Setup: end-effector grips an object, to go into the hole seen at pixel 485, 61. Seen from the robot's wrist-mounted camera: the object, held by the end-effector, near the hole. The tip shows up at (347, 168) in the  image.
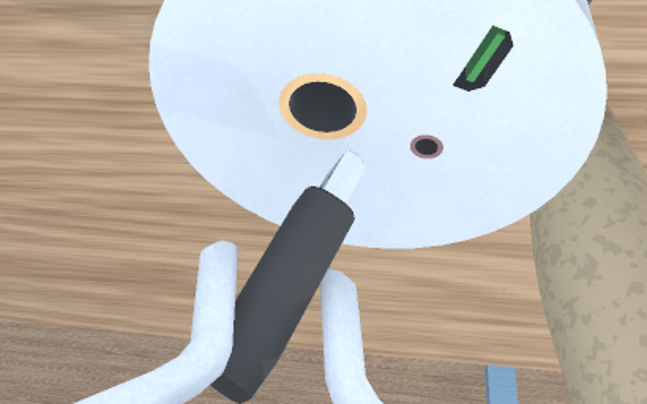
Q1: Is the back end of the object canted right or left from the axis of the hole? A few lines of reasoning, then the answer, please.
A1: Tip at (347, 168)
30 mm back along its center line: (259, 321)
If it were straight, that would be at (329, 322)
The difference has a component of 75.7 px left
At about 6.56 px/mm, that's 75.7 / 6.56 = 11.5 mm
Its back end leans asin(11.5 / 30) = 23° that way, so its tip points right
Answer: Left
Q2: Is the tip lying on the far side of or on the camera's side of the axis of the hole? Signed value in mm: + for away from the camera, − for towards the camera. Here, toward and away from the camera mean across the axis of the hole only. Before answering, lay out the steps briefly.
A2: Tip at (347, 168), hole at (485, 61)
Gap along the axis ≈ 7.6 mm
Pushed straight in, it lands at (351, 137)
Its miss has a component of 83.5 px away from the camera
Scale that way ≈ 4.24 px/mm
Offset = 83.5 / 4.24 = 19.7 mm
Answer: +19.7
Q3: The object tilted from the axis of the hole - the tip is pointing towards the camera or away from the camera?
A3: Towards
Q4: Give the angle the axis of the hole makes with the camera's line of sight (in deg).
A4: 40°
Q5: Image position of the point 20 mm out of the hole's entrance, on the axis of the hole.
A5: (493, 149)
